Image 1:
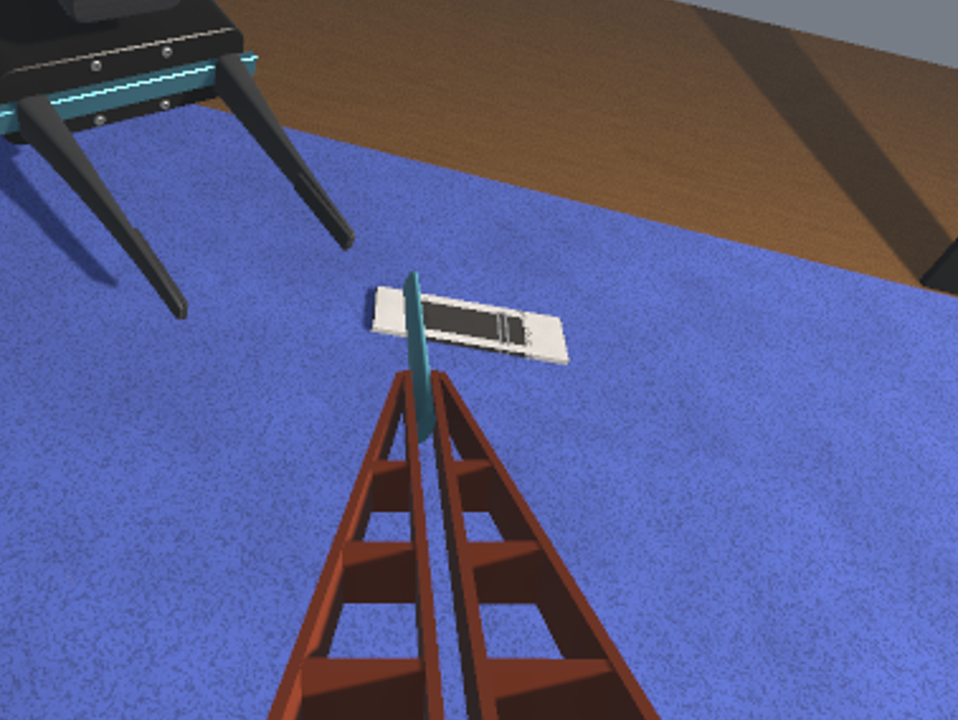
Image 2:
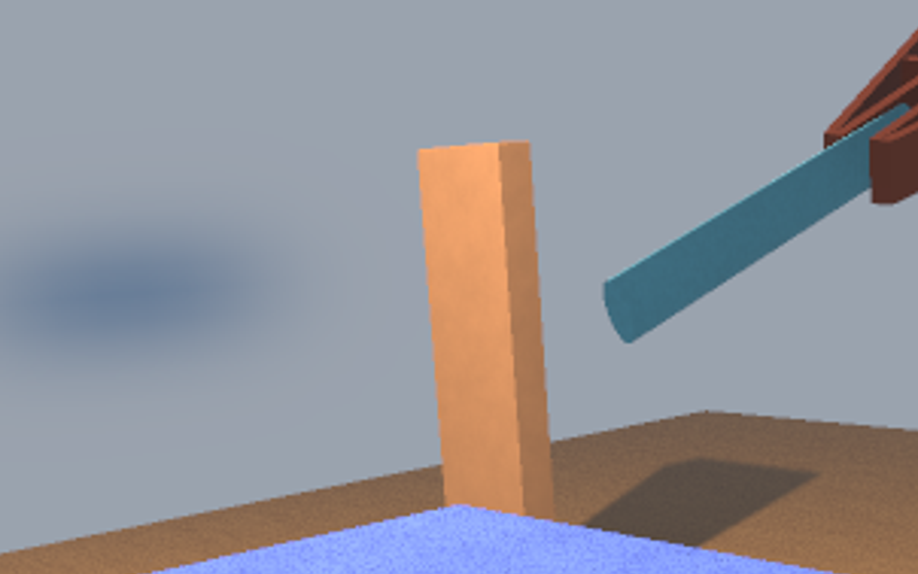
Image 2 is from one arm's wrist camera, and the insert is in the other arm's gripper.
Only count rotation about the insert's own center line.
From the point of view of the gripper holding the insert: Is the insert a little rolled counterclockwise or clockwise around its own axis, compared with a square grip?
Clockwise
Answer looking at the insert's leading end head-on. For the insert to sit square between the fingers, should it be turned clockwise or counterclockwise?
Clockwise
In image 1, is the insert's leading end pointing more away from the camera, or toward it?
Away
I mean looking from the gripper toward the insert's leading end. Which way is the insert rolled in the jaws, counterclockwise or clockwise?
Clockwise
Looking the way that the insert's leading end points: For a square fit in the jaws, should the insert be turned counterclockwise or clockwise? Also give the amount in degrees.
Counterclockwise, 19 degrees
